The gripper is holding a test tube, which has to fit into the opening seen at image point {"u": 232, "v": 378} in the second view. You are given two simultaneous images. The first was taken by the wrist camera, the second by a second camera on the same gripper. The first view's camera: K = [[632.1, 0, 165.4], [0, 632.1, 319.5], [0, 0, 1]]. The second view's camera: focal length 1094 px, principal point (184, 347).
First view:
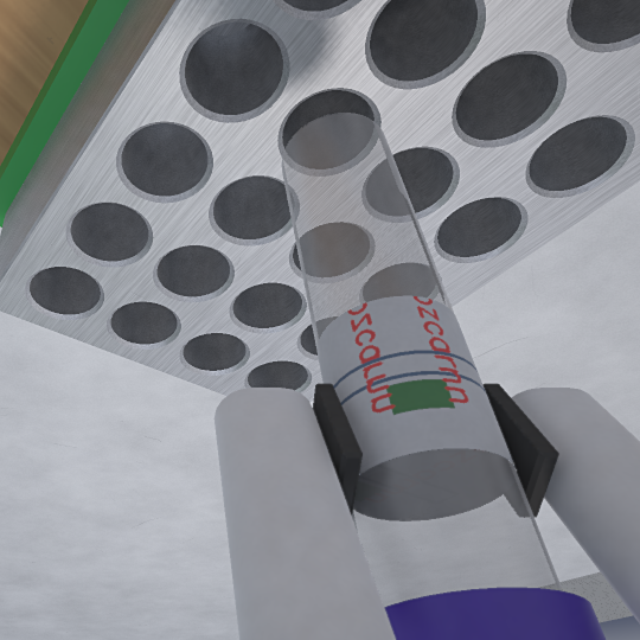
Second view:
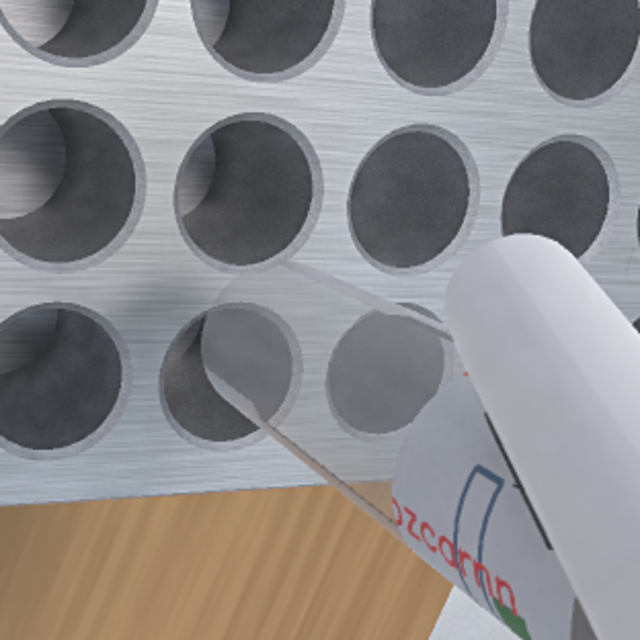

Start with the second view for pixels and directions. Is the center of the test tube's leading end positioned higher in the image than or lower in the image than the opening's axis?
higher

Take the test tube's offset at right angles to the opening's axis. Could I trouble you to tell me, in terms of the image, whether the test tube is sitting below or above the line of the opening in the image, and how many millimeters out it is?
Above, 15.9 mm
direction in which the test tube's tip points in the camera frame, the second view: [-0.35, -0.27, 0.90]
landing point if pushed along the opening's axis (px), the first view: (310, 77)

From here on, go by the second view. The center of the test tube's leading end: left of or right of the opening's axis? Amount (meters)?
left, 0.0074 m
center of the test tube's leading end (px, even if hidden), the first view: (332, 155)
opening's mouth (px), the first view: (234, 74)
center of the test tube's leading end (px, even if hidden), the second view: (272, 335)
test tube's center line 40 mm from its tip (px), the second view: (447, 442)
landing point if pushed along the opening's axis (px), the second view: (189, 285)
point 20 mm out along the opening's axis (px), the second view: (286, 418)
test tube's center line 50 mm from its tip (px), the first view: (391, 358)
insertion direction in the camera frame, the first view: [0.00, -0.76, 0.65]

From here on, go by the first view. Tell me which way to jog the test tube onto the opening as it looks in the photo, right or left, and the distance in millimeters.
Left, 16.4 millimeters
